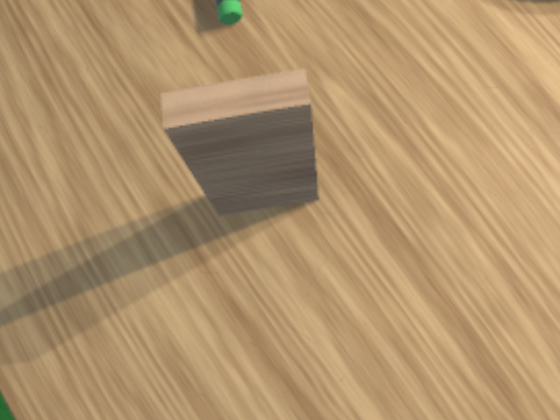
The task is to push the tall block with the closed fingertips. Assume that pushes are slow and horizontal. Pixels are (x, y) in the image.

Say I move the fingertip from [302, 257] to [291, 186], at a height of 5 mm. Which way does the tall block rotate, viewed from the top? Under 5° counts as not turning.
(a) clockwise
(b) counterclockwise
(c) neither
b
